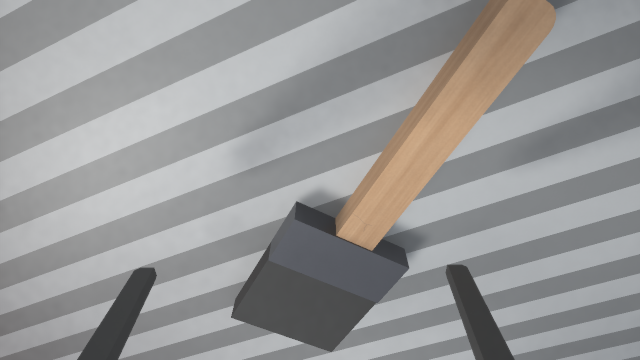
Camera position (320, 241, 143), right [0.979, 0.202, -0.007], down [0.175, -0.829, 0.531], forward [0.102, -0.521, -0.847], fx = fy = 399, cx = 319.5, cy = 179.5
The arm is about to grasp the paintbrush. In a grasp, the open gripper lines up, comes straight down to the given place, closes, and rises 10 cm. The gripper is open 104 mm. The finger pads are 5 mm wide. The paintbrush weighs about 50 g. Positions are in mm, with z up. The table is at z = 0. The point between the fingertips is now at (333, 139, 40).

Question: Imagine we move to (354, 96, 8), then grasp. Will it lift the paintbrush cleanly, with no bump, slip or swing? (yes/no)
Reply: yes
